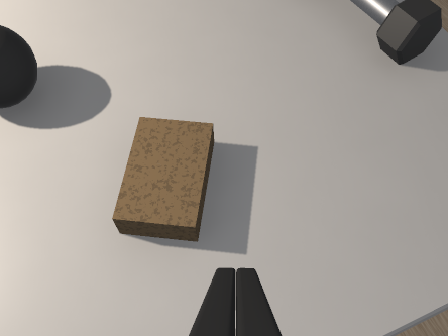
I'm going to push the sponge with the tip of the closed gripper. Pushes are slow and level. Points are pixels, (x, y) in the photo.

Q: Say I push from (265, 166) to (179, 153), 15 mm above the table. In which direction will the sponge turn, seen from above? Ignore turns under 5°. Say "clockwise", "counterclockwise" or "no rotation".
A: counterclockwise
